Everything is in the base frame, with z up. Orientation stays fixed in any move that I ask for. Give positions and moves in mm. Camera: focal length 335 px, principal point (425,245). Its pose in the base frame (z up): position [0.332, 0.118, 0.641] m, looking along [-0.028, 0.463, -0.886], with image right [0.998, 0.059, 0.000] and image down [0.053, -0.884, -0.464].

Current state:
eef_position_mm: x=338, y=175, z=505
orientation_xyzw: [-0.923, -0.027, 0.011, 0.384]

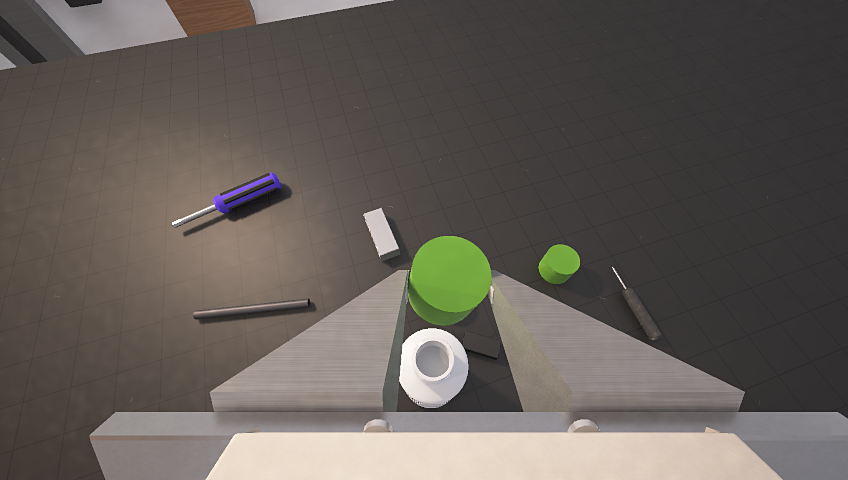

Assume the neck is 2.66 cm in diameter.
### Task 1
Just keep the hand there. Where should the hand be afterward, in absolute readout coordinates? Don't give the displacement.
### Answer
x=338, y=175, z=505

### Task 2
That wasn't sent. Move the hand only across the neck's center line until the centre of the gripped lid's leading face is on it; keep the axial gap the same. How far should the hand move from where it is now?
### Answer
x=-2, y=-19, z=0
